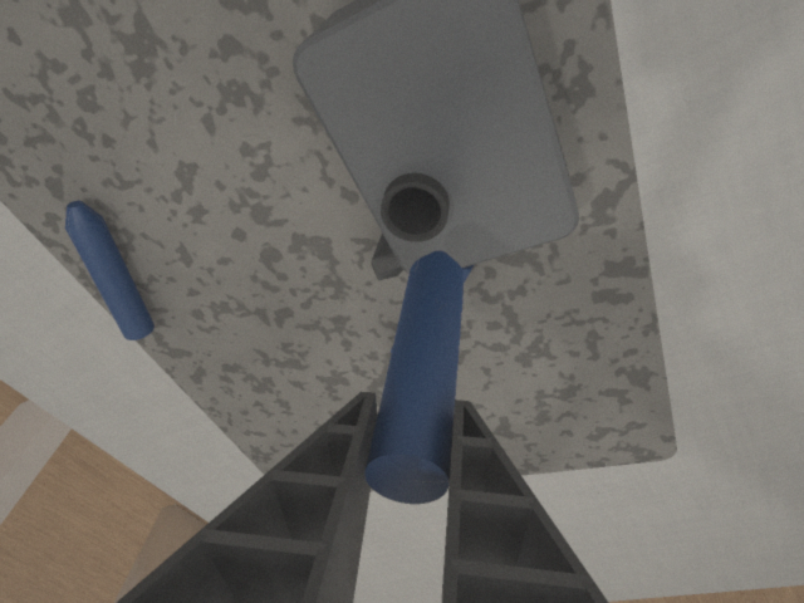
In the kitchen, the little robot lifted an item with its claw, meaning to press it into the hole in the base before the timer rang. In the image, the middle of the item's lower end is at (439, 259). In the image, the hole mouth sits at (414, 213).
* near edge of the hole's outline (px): (417, 189)
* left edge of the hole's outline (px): (387, 209)
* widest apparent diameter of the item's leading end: 21 px
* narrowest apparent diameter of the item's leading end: 18 px
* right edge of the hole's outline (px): (440, 217)
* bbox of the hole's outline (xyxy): [387, 189, 440, 236]
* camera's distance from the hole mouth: 18.9 cm
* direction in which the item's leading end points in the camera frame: [0.14, -0.61, 0.78]
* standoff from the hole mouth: 0.0177 m
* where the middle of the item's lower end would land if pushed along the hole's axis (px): (442, 231)

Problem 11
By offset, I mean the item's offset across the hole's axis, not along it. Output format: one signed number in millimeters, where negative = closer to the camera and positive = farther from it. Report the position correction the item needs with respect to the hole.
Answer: -5.6

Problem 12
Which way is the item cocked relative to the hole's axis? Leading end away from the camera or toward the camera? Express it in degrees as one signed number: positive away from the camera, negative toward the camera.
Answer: 2

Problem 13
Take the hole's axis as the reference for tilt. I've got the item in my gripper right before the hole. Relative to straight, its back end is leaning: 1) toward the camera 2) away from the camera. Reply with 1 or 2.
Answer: 1
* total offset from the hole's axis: 0.0127 m
